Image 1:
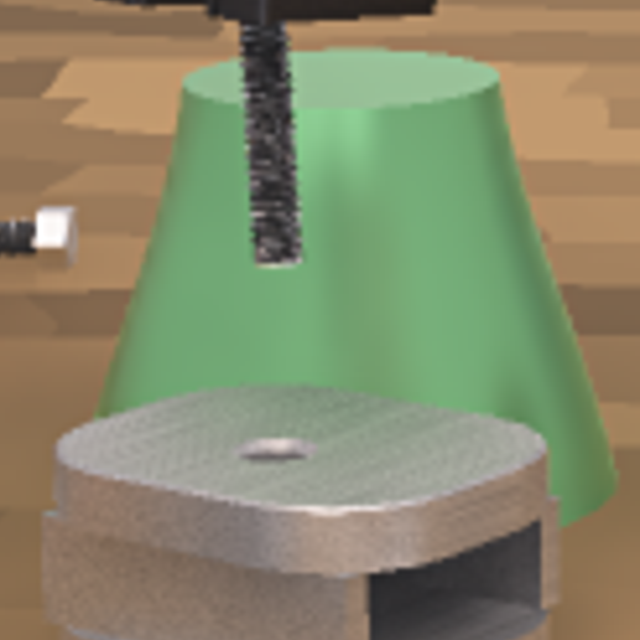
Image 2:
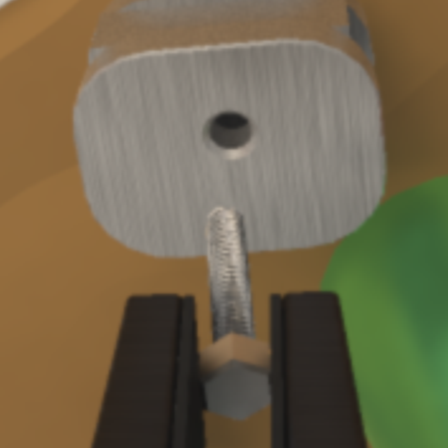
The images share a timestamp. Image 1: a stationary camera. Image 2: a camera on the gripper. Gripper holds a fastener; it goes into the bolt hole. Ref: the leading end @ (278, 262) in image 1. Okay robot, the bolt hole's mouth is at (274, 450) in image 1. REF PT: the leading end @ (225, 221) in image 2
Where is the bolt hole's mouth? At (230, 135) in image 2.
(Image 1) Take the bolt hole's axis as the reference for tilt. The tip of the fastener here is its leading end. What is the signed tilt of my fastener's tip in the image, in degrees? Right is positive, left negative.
3°
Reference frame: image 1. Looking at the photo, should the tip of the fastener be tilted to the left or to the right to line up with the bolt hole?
To the left.
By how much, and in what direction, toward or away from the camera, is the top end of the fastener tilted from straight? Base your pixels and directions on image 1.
4° away from the camera
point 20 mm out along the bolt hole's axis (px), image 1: (270, 244)
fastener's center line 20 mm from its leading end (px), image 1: (264, 53)
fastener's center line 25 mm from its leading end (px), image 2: (236, 370)
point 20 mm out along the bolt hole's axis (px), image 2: (226, 225)
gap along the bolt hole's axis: 18.2 mm
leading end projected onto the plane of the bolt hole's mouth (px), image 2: (229, 139)
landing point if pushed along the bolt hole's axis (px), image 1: (282, 448)
